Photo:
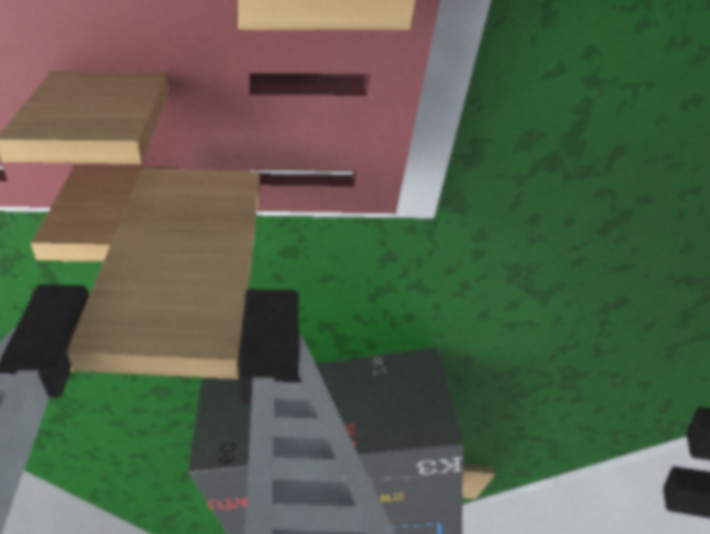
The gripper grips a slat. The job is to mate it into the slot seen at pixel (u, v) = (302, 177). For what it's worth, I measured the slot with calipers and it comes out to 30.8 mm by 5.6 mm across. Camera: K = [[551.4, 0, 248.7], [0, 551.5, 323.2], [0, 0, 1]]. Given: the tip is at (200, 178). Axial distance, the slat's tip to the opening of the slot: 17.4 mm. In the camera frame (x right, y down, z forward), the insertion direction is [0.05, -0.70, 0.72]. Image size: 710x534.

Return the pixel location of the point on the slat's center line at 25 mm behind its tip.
(186, 236)
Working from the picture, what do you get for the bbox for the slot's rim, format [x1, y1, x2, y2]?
[249, 168, 357, 186]
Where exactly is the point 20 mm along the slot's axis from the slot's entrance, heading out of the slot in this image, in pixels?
(304, 215)
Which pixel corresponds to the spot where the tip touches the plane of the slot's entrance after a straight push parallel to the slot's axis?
(207, 147)
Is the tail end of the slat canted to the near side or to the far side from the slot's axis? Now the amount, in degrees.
1.4 deg to the far side
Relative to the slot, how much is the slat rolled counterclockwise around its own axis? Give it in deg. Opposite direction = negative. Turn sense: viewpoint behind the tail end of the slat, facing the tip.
0.0
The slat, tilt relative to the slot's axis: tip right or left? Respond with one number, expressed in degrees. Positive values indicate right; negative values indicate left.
1.5
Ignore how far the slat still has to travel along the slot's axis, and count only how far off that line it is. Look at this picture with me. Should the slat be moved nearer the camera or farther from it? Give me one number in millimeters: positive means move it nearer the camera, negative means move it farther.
-7 mm
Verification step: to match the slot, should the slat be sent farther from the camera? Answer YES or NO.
YES
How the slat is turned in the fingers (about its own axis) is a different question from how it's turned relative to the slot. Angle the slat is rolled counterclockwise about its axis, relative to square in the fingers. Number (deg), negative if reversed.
0.0
